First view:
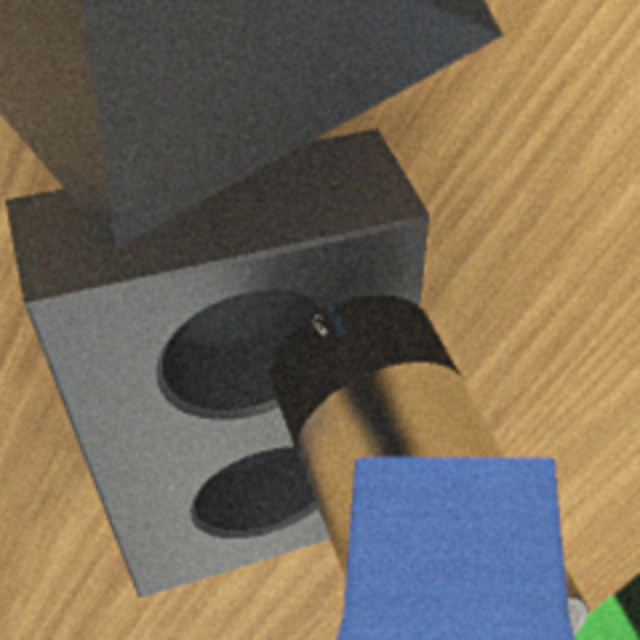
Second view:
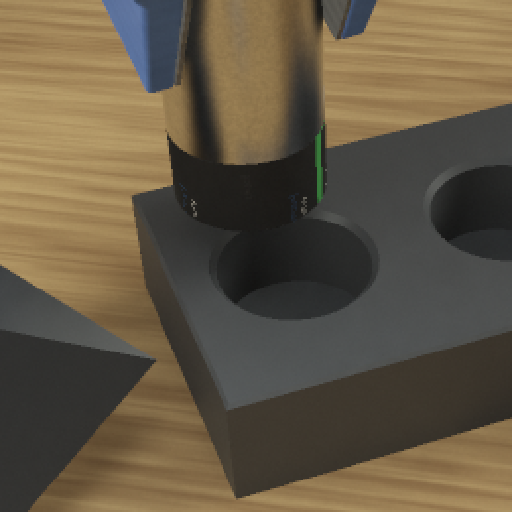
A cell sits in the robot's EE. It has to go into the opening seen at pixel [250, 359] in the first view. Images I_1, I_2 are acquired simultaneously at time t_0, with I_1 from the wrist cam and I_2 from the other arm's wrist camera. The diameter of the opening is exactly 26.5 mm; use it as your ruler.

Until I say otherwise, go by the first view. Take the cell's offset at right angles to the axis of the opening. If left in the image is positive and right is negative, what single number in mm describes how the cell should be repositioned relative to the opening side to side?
+14.4 mm
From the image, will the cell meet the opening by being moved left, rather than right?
Yes
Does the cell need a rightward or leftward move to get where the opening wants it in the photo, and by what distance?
Leftward, 14.4 mm
